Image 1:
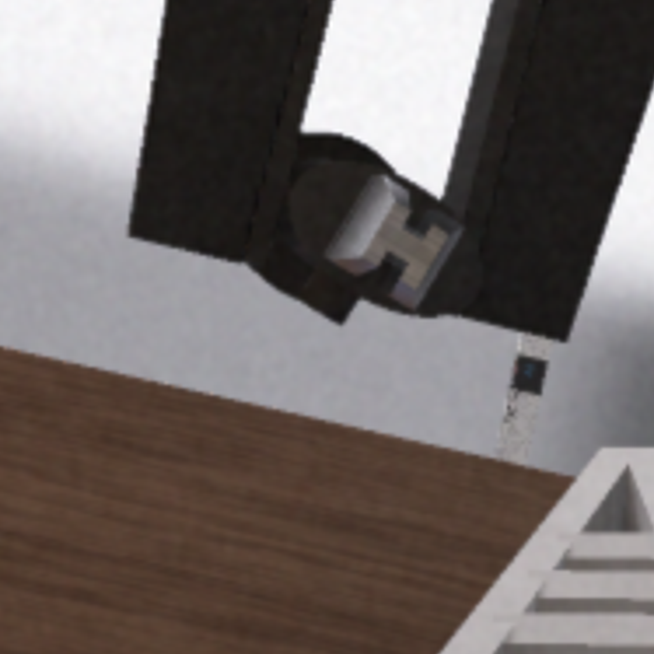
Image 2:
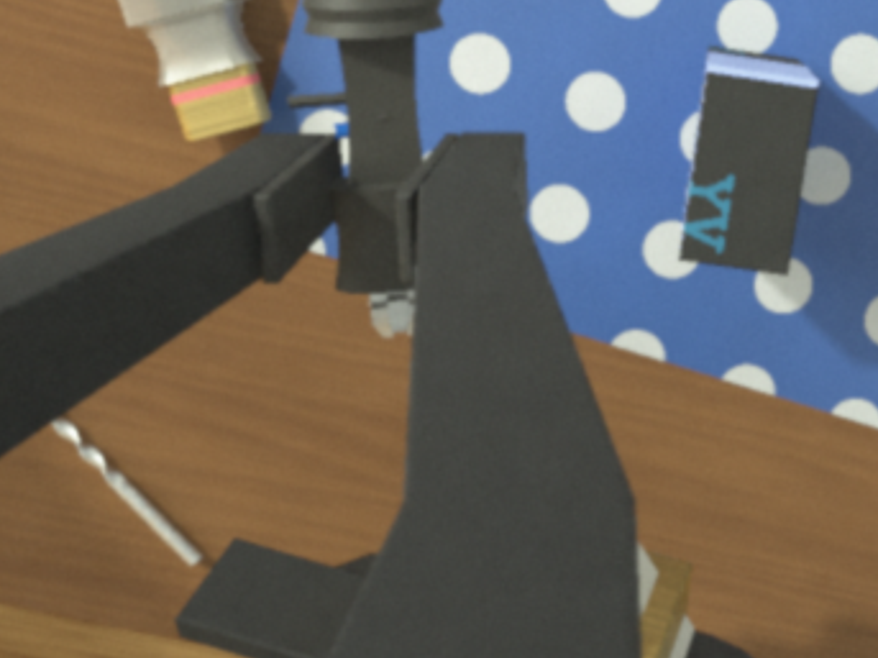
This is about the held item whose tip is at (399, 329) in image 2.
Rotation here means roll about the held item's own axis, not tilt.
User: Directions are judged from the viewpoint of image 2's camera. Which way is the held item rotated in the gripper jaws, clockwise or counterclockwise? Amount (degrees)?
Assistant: Counterclockwise, 17 degrees
